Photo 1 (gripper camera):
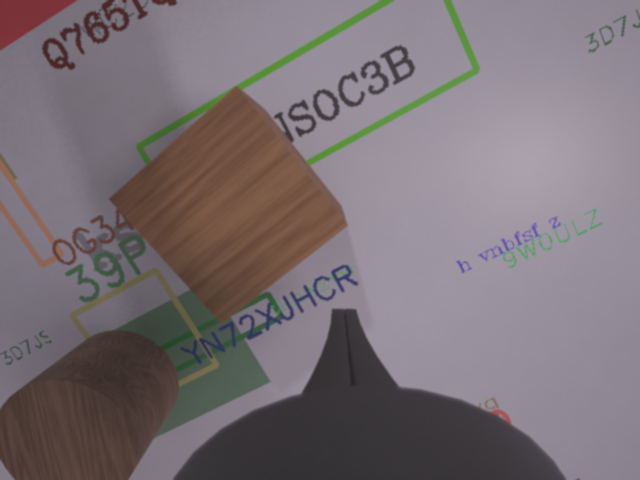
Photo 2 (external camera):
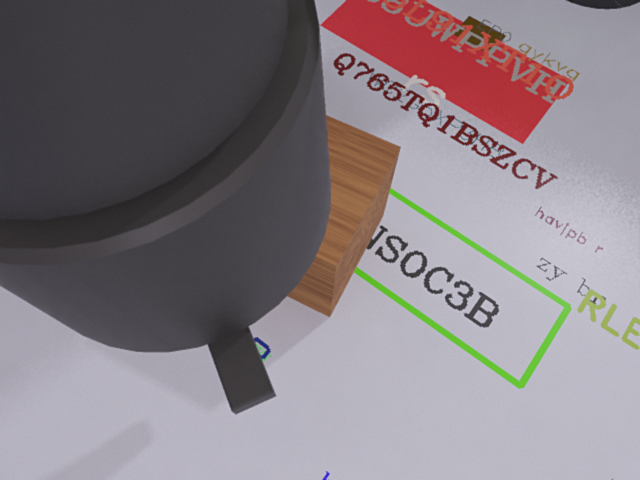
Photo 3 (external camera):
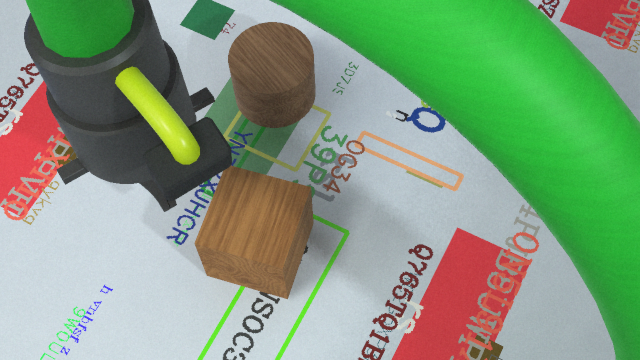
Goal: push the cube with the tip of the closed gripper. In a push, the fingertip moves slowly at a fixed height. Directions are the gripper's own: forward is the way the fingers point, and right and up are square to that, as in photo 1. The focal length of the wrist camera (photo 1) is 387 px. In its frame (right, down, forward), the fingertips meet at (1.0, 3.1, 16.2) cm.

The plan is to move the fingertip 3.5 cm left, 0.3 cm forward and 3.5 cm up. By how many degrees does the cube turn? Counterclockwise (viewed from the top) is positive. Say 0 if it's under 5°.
0
